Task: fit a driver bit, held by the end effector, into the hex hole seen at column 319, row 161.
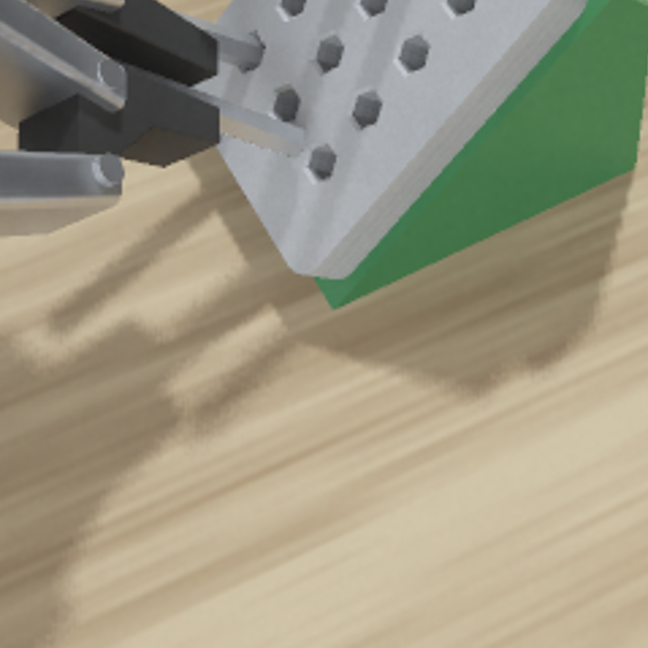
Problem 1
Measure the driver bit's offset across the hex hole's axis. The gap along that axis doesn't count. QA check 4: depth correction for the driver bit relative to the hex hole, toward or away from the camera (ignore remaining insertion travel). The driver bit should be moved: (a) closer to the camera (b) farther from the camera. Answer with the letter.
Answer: a

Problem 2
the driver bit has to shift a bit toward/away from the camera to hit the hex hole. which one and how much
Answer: toward, 4 mm

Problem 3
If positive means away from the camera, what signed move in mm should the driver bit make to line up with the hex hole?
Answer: -4 mm

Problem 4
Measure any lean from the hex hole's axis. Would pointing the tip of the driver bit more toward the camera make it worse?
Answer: Yes

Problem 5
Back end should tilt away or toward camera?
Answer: toward

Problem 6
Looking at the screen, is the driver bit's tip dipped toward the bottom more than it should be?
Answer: Yes

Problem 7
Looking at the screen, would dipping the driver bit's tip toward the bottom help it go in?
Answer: No

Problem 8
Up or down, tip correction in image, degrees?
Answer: Up 5°

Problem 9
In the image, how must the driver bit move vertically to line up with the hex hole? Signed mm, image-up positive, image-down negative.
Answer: -2 mm

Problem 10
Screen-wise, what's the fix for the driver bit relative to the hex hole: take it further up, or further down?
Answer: Take it further down on the screen.
